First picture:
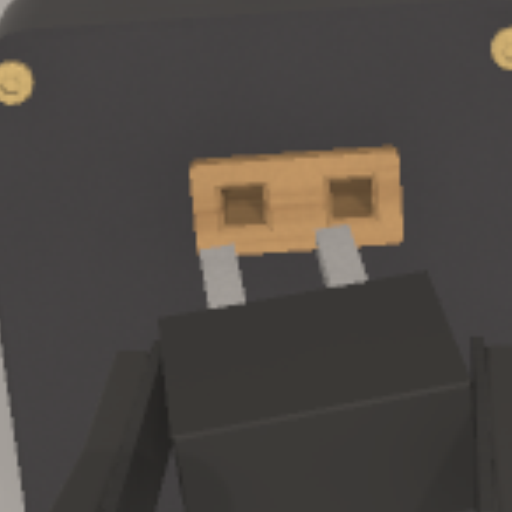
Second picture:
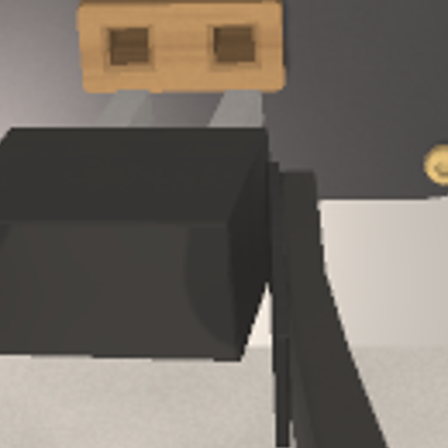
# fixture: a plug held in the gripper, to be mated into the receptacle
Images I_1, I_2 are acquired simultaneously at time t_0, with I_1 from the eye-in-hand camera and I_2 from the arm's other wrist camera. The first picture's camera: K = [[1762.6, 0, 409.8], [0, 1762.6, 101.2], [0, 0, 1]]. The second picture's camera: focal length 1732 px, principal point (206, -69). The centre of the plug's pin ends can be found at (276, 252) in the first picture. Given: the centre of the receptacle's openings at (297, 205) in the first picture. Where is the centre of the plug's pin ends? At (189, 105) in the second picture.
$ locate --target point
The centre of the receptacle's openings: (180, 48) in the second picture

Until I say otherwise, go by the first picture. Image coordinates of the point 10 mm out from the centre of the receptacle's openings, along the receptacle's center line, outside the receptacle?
(297, 241)
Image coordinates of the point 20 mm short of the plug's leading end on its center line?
(301, 351)
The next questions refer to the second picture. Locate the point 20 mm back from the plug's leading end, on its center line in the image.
(144, 188)
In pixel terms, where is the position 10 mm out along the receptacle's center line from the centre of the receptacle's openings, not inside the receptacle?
(172, 89)
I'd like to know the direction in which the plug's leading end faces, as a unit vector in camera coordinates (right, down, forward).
[0.20, -0.30, 0.93]
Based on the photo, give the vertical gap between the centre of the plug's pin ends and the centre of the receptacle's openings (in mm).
13
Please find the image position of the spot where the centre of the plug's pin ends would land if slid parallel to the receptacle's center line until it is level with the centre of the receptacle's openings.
(199, 50)
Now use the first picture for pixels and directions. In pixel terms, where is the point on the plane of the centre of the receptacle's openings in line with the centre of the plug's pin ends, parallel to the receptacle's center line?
(278, 204)
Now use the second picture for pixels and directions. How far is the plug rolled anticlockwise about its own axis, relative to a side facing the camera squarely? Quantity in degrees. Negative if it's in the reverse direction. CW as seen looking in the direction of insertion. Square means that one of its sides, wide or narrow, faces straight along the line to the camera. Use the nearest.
31.5
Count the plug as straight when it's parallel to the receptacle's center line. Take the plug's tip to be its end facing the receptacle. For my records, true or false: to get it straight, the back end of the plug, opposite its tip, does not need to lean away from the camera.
False
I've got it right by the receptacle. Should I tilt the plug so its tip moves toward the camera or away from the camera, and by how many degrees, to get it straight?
Tip toward the camera, 2.9°
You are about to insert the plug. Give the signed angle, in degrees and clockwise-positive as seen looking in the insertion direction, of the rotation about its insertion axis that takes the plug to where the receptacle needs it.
+2.9°
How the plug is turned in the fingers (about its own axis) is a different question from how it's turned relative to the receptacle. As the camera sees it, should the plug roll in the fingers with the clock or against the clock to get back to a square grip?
with the clock
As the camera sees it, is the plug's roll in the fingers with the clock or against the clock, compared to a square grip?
against the clock
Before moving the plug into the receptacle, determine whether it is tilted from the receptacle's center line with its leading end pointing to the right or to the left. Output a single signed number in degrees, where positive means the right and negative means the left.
8.2
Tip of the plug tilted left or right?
Right
